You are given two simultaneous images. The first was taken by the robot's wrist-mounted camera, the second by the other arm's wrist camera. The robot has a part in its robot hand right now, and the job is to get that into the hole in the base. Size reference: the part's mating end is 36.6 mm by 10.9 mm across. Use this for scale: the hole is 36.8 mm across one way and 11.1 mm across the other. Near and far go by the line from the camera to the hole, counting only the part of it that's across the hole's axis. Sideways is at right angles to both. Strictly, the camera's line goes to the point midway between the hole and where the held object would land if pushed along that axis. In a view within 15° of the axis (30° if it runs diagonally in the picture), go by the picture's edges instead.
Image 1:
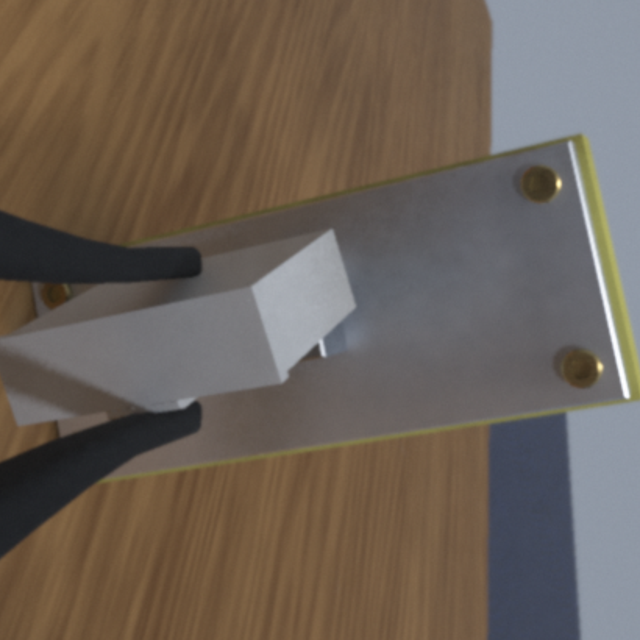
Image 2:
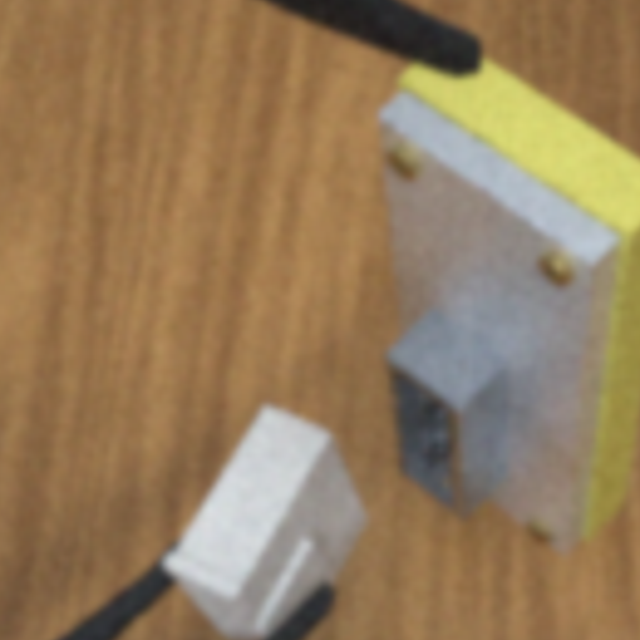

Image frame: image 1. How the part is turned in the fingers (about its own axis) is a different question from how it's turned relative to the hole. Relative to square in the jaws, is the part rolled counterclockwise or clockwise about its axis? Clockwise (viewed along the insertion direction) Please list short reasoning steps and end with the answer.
Across its leading end, its midline runs from [214, 255] to [237, 328]
Square in the fingers, that would run from [221, 254] to [230, 329]
So it's rolled about 12° counterclockwise
=> counterclockwise
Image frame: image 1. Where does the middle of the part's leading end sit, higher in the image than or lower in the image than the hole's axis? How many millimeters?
4.9 mm higher
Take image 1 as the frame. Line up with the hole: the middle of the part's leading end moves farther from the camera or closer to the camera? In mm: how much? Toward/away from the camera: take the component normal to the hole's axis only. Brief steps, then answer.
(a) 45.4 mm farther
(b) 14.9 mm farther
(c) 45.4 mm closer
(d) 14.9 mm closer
Image 1: leading end at [226, 292], hole at [193, 330]
Image 2: leading end at [321, 465], hole at [425, 444]
Let g be the gap along the axis, d the offset away from image 1's camera, and s the offset downward in image 1
s ≈ -4.9 mm
In image 1 it looks -5.5 mm out along the axis: 0.43 g + 0.9 d + 0.03 s = -5.5
In image 2 it looks 13.8 mm out along the axis: 0.95 g + 0.3 d - 0.1 s = 13.8
Solving: g = 18.7 mm, d = -14.9 mm
=> b
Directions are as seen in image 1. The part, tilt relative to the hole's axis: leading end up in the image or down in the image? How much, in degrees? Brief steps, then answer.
Leading end at [226, 292]
20 mm back along its center line: [156, 340]
If it were straight, that would be at [162, 299]
The difference has a component of 39.3 px down in the image
At about 8.16 px/mm, that's 39.3 / 8.16 = 4.8 mm
Its back end leans asin(4.8 / 20) = 14° that way, so its leading end points up in the image
=> 14 deg up
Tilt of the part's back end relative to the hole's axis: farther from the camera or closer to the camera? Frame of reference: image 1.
farther
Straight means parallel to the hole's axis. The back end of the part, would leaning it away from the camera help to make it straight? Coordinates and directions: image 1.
No
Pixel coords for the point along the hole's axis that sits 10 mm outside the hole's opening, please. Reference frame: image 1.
[165, 336]
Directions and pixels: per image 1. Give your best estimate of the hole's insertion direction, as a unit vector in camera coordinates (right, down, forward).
[0.38, 0.00, 0.93]
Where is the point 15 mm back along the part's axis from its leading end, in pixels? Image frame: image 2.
[271, 548]
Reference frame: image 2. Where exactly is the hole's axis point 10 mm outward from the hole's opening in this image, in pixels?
[385, 484]
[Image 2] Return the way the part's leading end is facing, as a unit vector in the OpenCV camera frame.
[0.44, -0.81, 0.38]
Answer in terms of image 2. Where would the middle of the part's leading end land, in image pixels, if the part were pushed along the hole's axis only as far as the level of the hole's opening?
[402, 385]
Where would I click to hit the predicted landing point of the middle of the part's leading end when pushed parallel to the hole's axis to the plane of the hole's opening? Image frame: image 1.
[274, 286]
